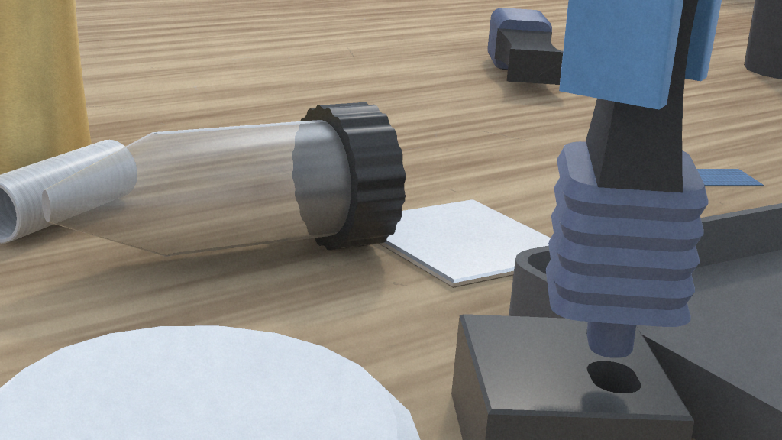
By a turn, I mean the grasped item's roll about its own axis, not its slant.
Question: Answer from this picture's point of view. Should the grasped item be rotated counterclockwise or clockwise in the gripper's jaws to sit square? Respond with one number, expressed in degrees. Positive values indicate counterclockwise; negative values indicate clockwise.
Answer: -23
